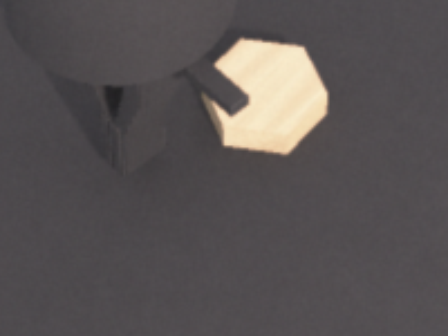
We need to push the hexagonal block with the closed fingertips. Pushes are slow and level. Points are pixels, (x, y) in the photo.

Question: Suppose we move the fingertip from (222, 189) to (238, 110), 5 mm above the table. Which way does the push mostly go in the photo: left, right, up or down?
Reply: up

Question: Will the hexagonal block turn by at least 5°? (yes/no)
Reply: yes
